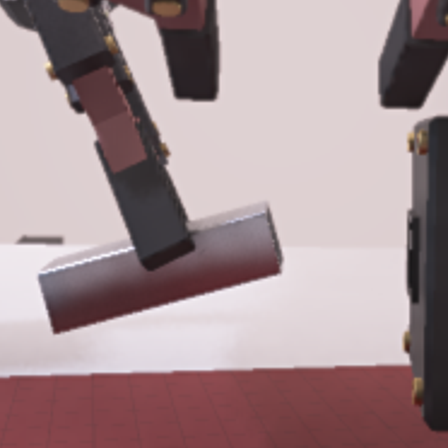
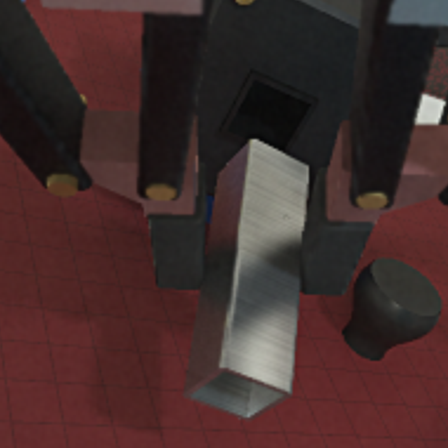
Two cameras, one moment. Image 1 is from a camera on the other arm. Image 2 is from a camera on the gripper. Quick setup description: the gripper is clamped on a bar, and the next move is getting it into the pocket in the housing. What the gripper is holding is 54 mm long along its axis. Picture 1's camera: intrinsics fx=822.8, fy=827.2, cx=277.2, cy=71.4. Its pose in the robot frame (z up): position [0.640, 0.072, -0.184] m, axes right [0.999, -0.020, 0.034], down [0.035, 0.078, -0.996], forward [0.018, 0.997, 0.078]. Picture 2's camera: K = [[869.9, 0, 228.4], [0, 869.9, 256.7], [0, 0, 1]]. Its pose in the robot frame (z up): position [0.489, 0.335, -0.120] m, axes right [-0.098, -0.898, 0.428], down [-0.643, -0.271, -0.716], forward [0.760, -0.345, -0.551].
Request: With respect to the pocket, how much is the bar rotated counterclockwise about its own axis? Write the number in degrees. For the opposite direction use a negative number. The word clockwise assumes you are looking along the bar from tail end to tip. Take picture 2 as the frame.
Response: -7
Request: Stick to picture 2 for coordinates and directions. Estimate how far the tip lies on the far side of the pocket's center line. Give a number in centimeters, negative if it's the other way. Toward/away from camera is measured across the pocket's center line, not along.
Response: -0.37
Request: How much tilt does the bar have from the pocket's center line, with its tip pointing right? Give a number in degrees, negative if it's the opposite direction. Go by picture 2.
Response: 7
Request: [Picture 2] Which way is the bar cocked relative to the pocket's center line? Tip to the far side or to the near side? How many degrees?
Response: near side, 16°
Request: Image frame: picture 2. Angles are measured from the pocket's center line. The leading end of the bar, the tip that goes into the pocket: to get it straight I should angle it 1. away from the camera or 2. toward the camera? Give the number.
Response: 1
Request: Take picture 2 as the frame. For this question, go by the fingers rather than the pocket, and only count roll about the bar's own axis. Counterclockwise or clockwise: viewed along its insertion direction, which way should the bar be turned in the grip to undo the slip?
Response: It should be turned counterclockwise in the grip.
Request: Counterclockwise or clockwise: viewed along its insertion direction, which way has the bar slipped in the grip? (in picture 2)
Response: It has slipped clockwise in the grip.
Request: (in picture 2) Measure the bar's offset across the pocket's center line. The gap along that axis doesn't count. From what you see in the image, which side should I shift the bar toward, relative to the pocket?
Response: The right
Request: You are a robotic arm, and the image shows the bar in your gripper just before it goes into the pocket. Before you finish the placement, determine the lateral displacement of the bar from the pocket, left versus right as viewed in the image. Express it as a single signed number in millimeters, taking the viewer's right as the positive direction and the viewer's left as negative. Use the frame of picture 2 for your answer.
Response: -1.8 mm
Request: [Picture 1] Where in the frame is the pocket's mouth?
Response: (408, 254)
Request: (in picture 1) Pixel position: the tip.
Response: (274, 235)
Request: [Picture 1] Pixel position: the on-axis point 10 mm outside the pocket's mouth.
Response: (364, 252)
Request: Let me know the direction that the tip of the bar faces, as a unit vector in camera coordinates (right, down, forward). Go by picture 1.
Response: [0.96, -0.27, -0.05]
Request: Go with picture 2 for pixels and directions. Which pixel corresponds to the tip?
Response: (263, 171)
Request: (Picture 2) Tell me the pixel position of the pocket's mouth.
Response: (268, 117)
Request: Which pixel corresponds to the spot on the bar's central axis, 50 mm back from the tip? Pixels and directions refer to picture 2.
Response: (239, 373)
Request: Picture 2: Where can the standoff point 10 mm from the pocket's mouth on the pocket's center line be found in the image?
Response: (269, 137)
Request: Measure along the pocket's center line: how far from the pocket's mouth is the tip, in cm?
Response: 3.11 cm
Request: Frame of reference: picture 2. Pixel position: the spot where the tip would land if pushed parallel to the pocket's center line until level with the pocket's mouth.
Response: (260, 104)
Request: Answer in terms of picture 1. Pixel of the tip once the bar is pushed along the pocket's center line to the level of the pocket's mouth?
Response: (407, 242)
